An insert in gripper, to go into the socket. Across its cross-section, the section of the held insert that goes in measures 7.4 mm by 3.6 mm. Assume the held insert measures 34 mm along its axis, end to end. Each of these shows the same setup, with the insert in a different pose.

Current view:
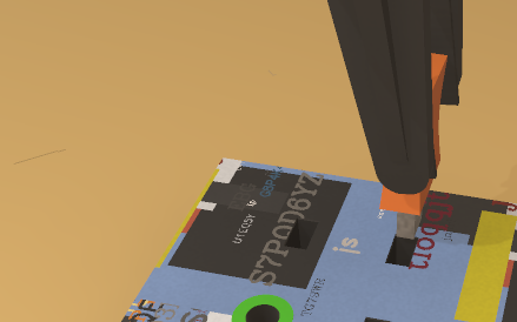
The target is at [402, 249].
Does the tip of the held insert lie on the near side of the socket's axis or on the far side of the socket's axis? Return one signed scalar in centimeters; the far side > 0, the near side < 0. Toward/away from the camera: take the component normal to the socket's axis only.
+0.60
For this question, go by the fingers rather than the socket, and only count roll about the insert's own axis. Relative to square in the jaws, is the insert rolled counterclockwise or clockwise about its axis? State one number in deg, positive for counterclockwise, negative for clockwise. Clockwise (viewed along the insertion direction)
0.0
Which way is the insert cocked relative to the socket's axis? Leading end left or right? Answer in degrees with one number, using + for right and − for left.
-1.6

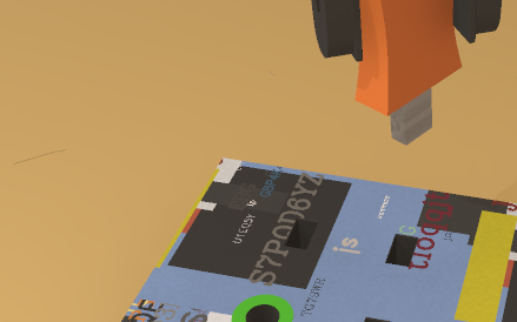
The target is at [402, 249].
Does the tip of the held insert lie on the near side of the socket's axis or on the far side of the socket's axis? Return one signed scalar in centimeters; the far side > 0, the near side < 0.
+0.77
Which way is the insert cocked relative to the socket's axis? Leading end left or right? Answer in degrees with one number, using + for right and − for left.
+3.0

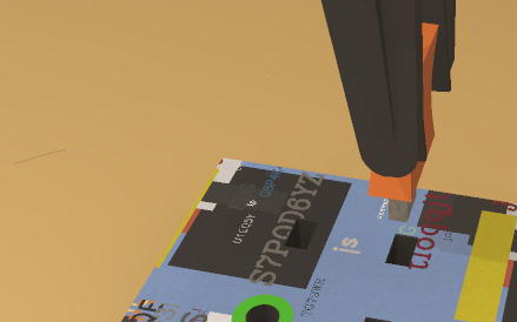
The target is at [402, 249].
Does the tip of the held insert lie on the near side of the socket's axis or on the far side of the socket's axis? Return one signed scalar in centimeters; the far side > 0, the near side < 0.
0.00
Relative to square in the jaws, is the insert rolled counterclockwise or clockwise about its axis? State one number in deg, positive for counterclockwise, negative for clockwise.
0.0
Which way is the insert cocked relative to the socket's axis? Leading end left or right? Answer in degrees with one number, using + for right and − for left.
0.0

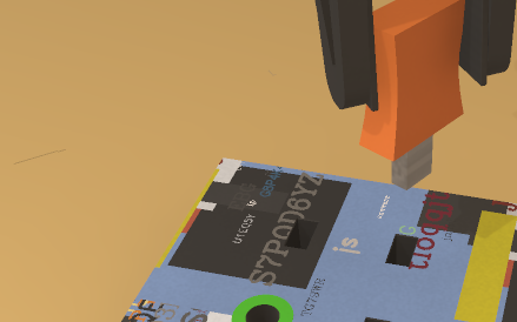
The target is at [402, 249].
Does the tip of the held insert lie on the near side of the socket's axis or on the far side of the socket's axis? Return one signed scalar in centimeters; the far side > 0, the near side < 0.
+0.13
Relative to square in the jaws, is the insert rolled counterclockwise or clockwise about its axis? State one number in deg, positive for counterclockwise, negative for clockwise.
+27.6
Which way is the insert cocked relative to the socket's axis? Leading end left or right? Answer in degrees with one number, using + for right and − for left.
-0.5

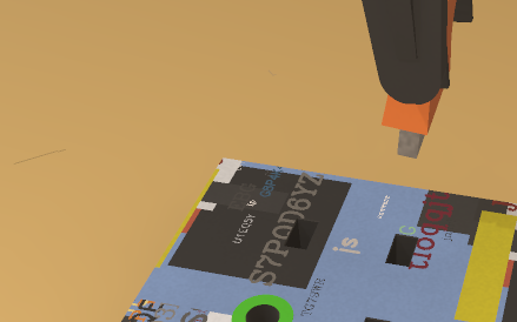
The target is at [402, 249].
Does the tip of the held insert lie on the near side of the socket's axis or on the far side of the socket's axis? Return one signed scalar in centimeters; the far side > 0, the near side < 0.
+0.18
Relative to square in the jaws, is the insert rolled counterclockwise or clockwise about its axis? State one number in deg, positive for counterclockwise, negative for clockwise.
+0.1
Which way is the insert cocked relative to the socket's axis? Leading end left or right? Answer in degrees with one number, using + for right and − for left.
-4.8

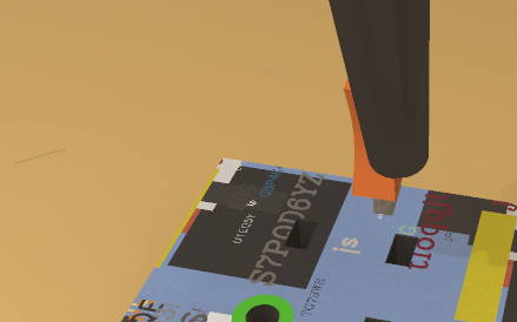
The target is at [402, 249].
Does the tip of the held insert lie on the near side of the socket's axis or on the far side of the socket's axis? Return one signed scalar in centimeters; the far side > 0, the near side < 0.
+0.06
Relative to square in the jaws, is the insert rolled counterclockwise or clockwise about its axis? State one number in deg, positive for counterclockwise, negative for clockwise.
-15.8
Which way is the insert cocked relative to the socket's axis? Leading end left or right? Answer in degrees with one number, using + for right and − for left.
+0.8

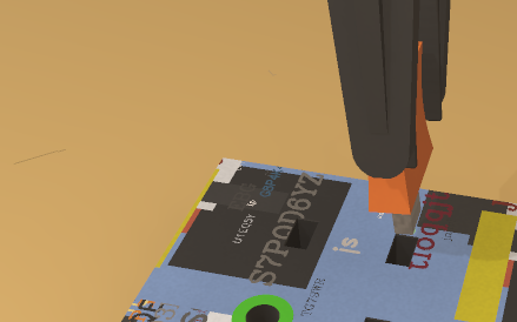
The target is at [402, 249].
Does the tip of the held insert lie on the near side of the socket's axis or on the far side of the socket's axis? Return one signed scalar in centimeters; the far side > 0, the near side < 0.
+0.21
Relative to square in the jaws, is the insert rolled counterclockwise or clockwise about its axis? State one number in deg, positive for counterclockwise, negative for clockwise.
-1.6
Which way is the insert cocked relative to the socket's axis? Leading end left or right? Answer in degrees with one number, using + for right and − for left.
+6.4

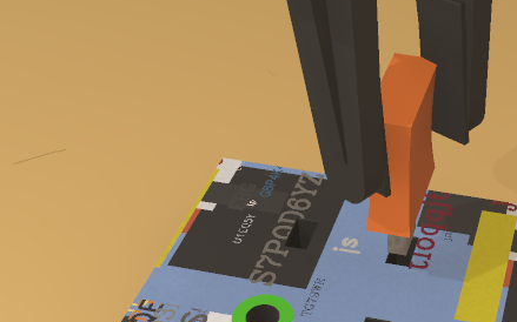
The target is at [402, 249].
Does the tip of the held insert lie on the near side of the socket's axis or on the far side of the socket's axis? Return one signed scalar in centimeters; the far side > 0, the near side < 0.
-0.51
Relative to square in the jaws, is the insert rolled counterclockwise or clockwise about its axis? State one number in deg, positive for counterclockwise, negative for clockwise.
+29.6
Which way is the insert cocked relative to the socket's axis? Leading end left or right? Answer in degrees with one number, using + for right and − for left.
0.0
